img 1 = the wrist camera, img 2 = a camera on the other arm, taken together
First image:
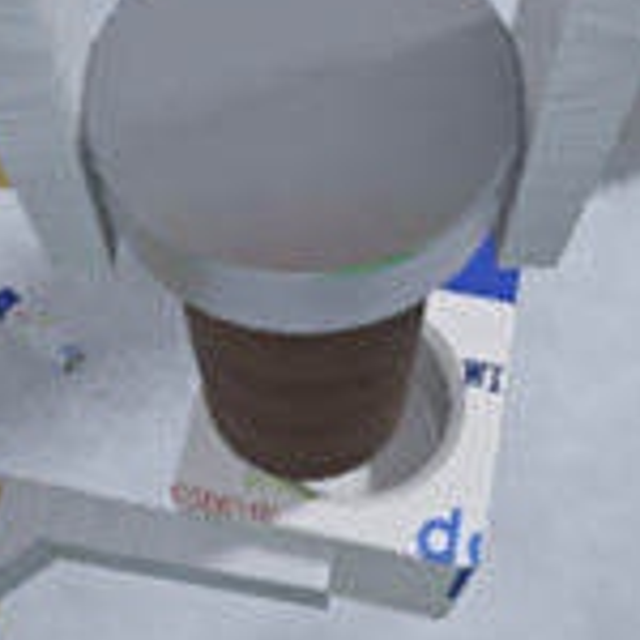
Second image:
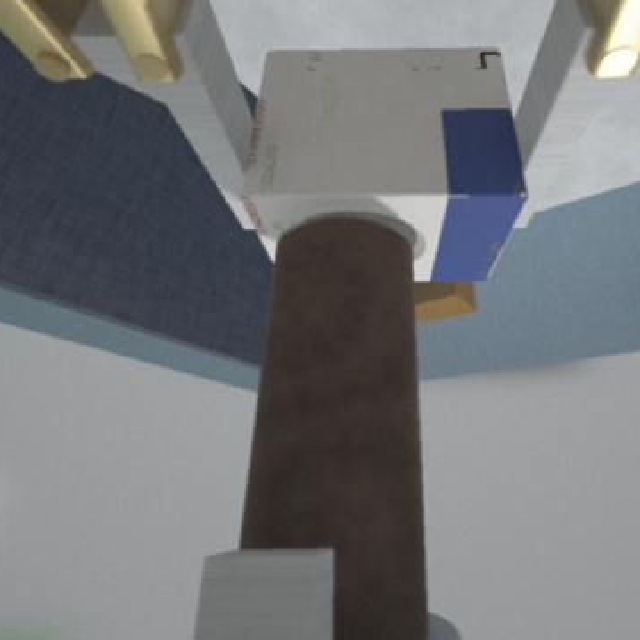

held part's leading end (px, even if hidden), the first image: (305, 386)
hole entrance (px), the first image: (351, 393)
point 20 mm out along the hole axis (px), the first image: (356, 341)
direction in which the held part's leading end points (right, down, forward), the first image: [0.04, 0.50, 0.87]
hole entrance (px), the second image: (354, 247)
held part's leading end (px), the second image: (345, 245)
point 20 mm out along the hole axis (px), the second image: (351, 329)
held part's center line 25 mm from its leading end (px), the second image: (340, 358)
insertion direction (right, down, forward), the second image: [0.00, -0.86, 0.50]
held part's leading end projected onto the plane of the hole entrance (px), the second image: (345, 234)
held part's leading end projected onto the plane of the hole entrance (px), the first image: (305, 393)
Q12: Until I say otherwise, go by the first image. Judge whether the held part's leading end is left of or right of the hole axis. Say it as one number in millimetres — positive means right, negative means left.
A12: -7.0
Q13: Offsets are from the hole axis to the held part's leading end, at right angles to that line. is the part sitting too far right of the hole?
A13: no
